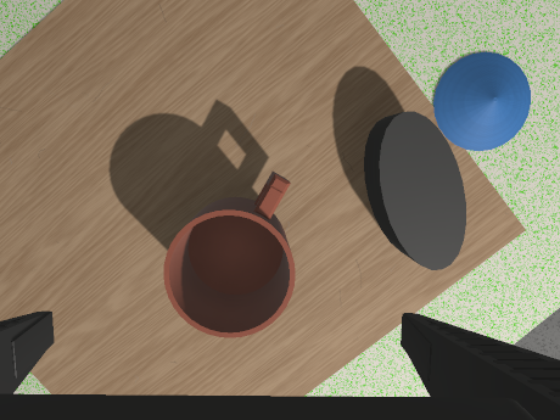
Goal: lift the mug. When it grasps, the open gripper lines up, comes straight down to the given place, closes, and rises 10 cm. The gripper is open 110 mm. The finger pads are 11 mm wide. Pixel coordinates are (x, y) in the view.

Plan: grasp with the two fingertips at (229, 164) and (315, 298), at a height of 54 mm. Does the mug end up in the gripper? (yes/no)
yes
